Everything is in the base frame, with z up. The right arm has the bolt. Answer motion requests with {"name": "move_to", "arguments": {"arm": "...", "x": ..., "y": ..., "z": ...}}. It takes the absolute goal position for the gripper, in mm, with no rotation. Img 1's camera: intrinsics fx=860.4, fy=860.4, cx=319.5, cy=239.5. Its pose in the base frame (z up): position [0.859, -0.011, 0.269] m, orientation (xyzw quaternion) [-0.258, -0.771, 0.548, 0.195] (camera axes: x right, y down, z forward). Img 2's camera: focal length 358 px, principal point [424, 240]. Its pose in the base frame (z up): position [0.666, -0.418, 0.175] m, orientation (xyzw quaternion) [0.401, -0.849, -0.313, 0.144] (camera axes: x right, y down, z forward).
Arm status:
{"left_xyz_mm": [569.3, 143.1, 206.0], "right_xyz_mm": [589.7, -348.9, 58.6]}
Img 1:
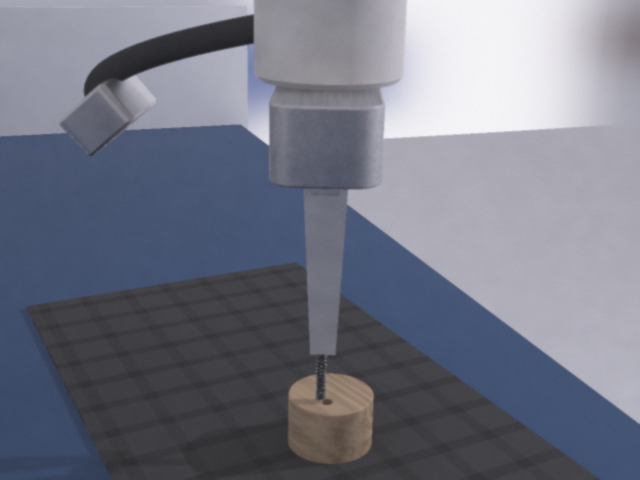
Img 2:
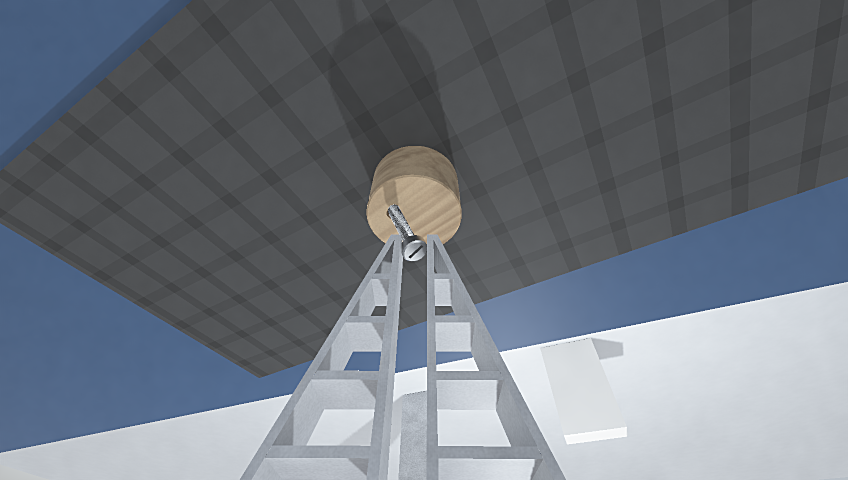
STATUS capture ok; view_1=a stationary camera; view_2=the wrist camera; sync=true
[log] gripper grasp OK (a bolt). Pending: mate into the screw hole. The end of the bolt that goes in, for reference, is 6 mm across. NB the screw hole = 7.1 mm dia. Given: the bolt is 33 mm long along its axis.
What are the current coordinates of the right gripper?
[589.7, -348.9, 58.6]

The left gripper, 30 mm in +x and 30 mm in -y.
{"name": "move_to", "arguments": {"arm": "left", "x": 599.3, "y": 113.1, "z": 206.0}}
